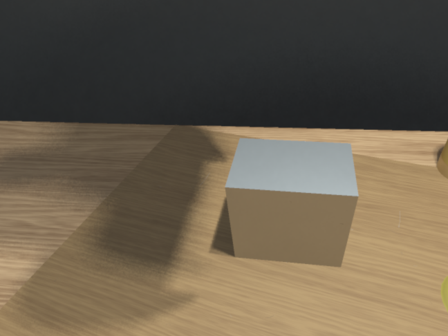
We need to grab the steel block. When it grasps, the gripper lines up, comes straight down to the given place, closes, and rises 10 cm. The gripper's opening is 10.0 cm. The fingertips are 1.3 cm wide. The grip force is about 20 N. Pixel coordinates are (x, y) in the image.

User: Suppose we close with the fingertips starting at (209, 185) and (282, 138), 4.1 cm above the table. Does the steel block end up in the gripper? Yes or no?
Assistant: No
